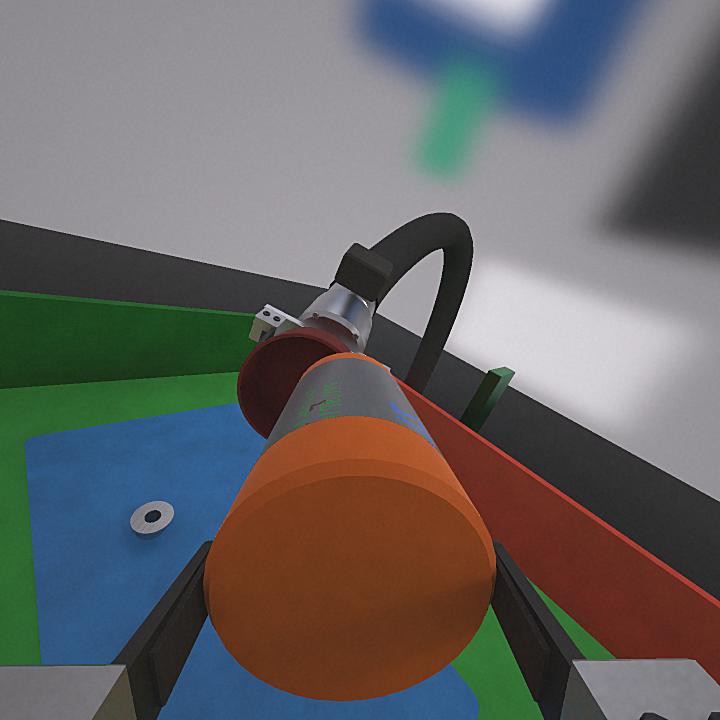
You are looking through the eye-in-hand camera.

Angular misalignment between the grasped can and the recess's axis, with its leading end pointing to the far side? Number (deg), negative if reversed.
0.7
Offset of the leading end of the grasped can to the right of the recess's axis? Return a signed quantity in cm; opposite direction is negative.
2.79
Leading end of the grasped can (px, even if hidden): [347, 403]
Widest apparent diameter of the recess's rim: 116 px
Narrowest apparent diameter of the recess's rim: 108 px
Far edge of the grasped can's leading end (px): [333, 446]
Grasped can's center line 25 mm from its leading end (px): [348, 423]
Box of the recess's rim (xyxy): [240, 337, 355, 445]
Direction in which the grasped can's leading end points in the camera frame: [-0.06, -0.22, 0.97]
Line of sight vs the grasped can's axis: 21.4°
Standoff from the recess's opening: 0.58 cm
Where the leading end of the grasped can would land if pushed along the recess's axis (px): [347, 400]
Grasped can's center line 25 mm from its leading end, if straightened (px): [346, 423]
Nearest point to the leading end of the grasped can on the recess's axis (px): [296, 397]
